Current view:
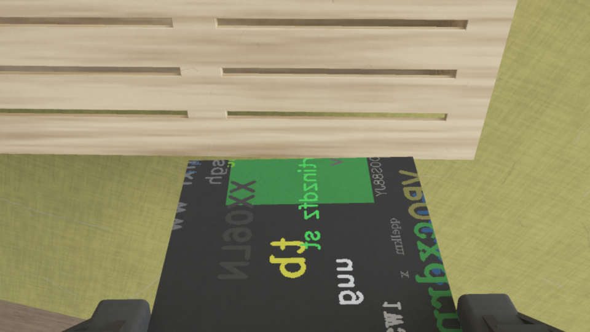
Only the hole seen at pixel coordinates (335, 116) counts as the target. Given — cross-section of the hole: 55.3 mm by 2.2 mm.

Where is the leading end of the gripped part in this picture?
(300, 159)
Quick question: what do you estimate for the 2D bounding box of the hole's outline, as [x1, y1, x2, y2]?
[226, 111, 446, 121]
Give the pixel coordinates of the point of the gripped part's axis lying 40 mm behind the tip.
(303, 300)
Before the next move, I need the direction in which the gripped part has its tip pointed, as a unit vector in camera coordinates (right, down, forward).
[0.00, -0.65, 0.76]
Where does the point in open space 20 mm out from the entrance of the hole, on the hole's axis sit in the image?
(338, 166)
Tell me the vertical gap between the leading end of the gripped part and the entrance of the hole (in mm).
11 mm
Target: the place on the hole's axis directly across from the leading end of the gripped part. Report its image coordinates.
(337, 142)
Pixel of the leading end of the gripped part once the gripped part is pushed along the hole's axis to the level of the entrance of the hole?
(301, 132)
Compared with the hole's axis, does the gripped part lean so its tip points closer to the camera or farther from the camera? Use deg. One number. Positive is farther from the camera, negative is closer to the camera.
-1
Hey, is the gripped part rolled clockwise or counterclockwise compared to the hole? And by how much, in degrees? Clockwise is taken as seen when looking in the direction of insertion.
counterclockwise, 1 degree
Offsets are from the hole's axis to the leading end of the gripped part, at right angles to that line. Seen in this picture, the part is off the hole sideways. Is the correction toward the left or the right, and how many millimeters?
Toward the right, 9 mm
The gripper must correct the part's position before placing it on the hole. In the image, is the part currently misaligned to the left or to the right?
To the left
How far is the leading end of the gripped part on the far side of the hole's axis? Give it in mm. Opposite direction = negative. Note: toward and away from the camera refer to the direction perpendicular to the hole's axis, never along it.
5
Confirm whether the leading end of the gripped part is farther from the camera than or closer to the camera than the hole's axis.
farther
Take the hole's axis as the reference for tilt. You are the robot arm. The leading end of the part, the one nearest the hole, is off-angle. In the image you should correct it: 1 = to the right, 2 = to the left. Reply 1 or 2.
1
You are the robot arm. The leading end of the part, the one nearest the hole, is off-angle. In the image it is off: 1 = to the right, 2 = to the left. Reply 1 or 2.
2
